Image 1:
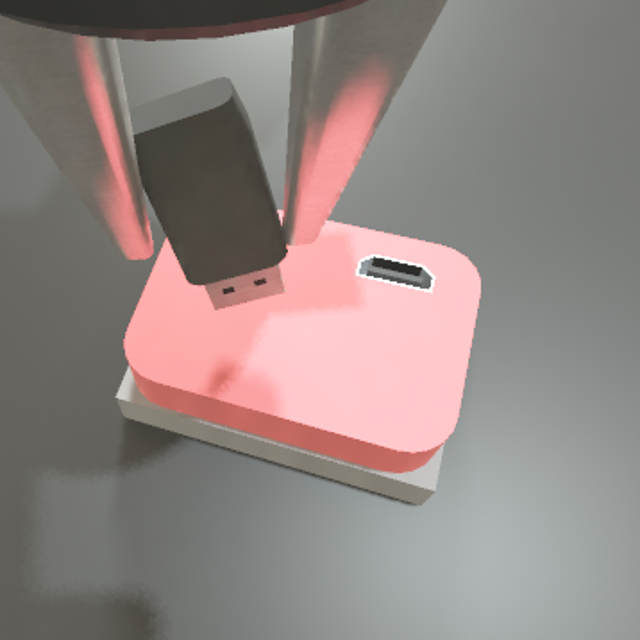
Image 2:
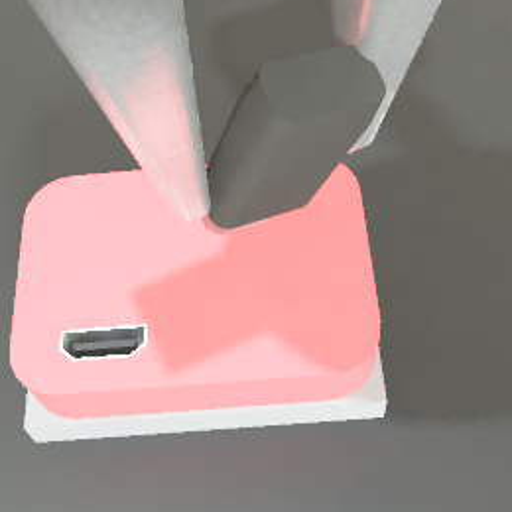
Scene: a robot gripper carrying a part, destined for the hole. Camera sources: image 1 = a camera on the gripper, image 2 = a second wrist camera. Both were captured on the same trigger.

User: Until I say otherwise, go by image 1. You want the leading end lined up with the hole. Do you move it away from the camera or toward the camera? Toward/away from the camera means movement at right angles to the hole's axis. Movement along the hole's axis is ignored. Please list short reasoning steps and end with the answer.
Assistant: Image 1: leading end at (249, 294), hole at (396, 271)
Image 2: leading end at (240, 217), hole at (103, 343)
Let g be the gap along the axis, d the offset away from image 1's camera, and s the offset to the right in image 1
s ≈ -27.5 mm
In image 1 it looks -12.0 mm out along the axis: 0.59 g + 0.8 d + 0.13 s = -12.0
In image 2 it looks 7.4 mm out along the axis: 0.48 g - 0.8 d + 0.36 s = 7.4
Solving: g = 8.3 mm, d = -16.6 mm
Final answer: Away

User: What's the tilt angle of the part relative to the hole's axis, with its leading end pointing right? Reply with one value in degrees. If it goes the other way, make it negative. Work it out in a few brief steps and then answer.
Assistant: Leading end at (249, 294)
30 mm back along its center line: (199, 163)
If it were straight, that would be at (250, 188)
The difference has a component of 60.2 px left
At about 6.28 px/mm, that's 60.2 / 6.28 = 9.6 mm
Its tail end leans asin(9.6 / 30) = 19° that way, so its leading end points right
Final answer: 19

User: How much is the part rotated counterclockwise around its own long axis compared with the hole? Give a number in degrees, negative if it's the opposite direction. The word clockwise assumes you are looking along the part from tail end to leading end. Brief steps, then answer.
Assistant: Across its leading end, its midline runs from (215, 303) to (285, 285)
Matched to the hole, that would run from (217, 293) to (283, 295)
So it's rolled about 22° counterclockwise
Final answer: 22

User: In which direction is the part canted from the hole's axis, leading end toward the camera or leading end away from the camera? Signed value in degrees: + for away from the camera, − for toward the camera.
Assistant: -11

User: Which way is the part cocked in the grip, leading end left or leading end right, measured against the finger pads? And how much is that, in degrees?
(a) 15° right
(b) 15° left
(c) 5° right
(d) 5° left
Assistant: a
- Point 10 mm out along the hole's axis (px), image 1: (406, 242)
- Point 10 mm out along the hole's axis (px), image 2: (88, 317)
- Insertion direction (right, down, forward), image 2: [0.07, 0.46, 0.89]
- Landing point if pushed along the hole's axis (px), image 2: (243, 242)
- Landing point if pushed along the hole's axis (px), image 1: (249, 316)

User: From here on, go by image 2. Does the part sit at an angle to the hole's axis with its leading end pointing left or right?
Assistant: Left

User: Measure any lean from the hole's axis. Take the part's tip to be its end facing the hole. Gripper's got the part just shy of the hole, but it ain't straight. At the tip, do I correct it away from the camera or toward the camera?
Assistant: Toward

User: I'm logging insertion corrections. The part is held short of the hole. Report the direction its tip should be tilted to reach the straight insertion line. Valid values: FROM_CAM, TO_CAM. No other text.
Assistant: TO_CAM
